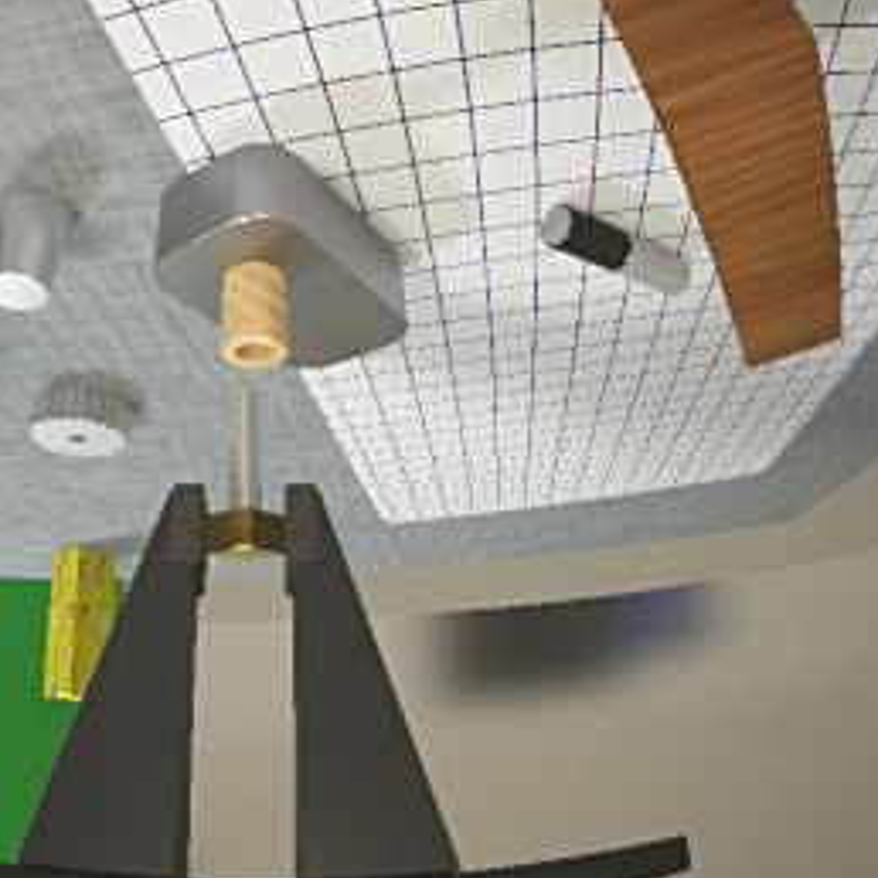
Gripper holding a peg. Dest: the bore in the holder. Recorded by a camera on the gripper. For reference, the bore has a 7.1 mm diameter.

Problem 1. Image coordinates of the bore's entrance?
[254, 352]

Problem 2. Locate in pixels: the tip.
[244, 393]

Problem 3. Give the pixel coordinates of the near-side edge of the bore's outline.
[254, 343]

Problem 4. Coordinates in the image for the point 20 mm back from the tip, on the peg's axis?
[245, 492]

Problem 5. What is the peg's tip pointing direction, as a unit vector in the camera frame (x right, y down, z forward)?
[-0.02, -0.92, 0.39]

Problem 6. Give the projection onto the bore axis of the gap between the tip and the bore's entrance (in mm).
5.4

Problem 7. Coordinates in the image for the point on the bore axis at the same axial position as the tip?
[254, 377]

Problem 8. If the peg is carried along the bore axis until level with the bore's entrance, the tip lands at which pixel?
[244, 369]

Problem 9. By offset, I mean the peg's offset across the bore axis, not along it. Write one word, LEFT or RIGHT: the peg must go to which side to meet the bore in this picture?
RIGHT

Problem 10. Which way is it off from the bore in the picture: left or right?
Left

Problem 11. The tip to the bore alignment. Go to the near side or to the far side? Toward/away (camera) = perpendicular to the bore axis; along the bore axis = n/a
near side
